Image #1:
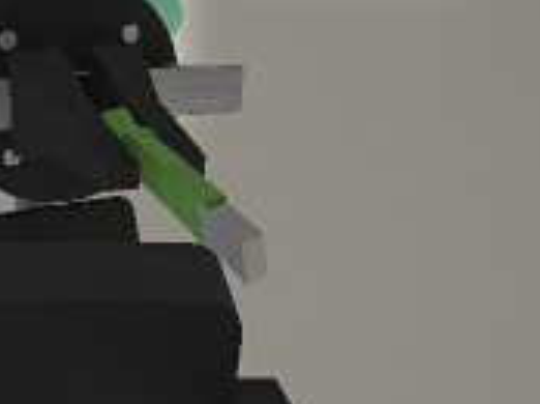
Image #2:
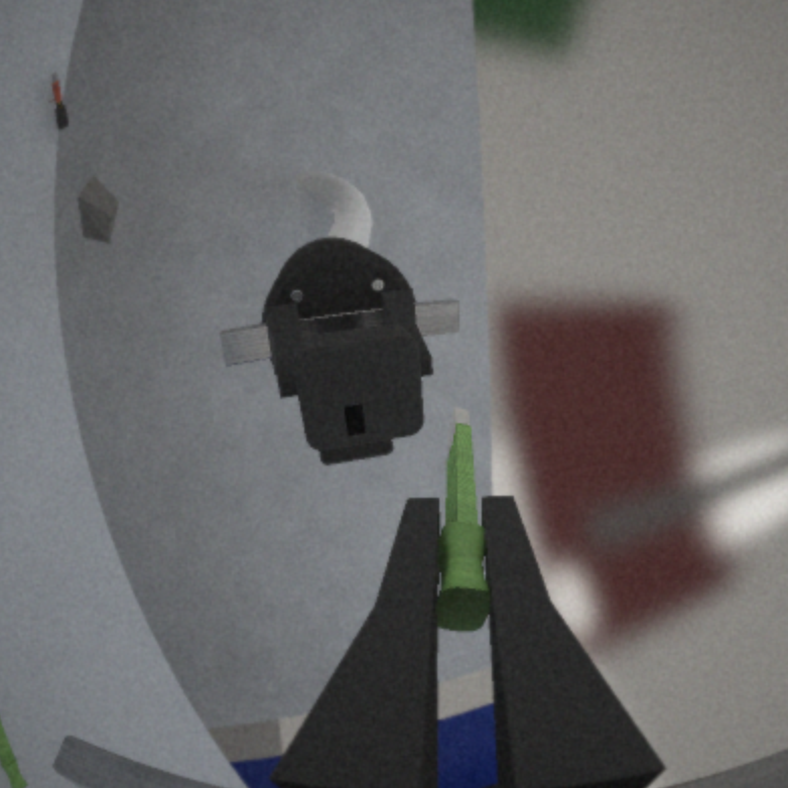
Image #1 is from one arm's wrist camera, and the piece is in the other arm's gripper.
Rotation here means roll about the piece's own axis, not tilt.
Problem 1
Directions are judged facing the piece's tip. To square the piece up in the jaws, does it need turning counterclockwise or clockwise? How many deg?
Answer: Clockwise, 14.5°
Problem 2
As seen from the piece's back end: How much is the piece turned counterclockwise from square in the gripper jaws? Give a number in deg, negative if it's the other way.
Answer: -14.5
